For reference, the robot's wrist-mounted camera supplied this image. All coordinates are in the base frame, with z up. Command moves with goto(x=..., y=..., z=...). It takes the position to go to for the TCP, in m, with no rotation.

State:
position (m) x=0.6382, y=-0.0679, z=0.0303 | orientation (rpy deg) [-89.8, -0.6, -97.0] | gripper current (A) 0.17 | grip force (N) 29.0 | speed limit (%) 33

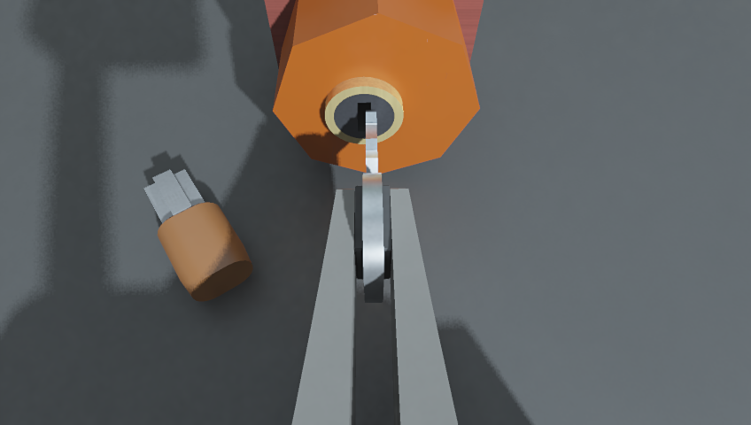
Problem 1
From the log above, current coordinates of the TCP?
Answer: x=0.6382, y=-0.0679, z=0.0303
